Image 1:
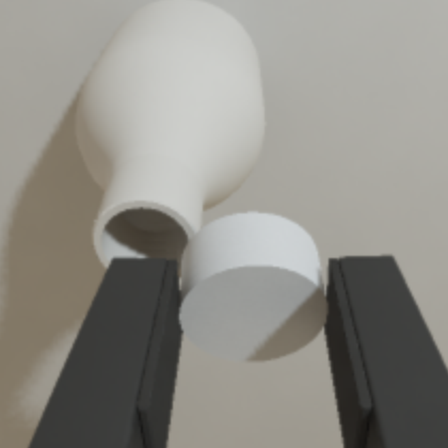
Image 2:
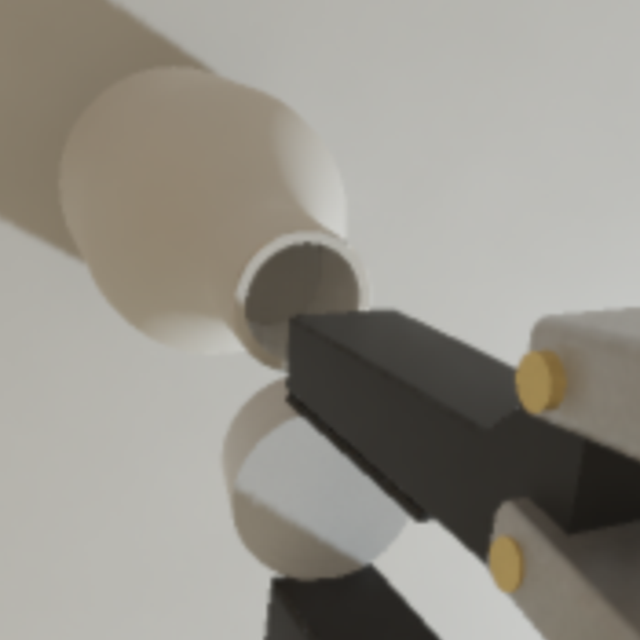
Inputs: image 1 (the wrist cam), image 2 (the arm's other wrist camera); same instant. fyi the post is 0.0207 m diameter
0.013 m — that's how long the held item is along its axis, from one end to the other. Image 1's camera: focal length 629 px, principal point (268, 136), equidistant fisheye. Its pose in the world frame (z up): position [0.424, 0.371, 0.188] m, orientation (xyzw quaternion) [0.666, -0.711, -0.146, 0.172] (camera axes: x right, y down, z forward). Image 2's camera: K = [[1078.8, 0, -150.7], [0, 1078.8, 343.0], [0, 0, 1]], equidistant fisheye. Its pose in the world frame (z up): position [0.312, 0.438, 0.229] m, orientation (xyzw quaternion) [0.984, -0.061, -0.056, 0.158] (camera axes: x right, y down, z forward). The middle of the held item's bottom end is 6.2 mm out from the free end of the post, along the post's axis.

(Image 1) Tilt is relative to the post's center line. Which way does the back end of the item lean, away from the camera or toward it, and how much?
Away from the camera, 7 degrees.

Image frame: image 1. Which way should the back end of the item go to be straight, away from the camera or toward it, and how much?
Toward the camera, 7 degrees.

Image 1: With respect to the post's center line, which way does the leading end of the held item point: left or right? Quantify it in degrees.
Left, 2°

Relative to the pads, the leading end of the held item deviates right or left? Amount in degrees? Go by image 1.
Left, 3°

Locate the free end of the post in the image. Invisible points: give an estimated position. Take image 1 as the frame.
(145, 245)

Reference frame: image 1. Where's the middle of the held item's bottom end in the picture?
(250, 263)

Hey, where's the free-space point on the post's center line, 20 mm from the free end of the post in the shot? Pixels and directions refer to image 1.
(131, 316)

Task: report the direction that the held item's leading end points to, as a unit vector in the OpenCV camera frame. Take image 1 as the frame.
[-0.07, -0.54, 0.84]

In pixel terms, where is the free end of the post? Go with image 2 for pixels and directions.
(303, 302)

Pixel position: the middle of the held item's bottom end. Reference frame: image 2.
(307, 453)

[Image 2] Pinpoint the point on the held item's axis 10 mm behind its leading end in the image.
(321, 487)

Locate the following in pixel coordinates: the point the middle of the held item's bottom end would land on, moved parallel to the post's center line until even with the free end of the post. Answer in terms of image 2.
(295, 435)

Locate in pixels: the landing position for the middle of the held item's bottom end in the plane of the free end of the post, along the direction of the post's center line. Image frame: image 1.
(249, 243)
